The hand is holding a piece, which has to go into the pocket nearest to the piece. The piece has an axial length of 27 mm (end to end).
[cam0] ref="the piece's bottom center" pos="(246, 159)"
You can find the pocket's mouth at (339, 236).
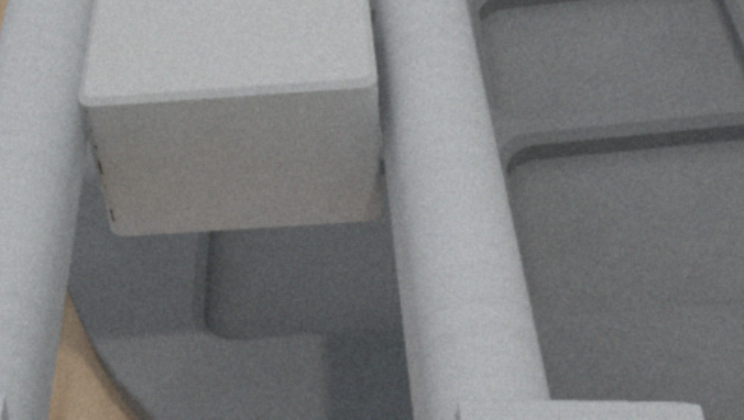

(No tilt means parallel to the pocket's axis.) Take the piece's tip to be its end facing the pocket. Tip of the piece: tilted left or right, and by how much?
Left by 4.3°

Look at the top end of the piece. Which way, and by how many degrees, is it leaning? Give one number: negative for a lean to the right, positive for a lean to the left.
-4.3°

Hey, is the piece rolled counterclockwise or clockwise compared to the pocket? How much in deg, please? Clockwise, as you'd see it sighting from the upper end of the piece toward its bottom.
Counterclockwise, 1.5°

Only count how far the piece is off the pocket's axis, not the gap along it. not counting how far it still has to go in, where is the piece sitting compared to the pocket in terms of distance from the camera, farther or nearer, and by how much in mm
nearer, 6.9 mm

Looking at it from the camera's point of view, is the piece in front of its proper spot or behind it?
front

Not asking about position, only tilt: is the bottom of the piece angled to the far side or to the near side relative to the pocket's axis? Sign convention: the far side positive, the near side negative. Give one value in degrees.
0.0
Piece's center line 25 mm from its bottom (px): (229, 33)
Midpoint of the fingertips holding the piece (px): (237, 18)
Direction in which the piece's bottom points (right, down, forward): [0.10, 0.76, 0.64]
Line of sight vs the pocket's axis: 41.1°
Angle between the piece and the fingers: 90.1°
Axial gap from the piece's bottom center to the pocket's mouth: 29.8 mm
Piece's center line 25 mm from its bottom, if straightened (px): (216, 36)
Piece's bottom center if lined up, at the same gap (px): (316, 112)
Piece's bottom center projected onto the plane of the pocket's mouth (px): (276, 281)
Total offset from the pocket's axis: 14.0 mm
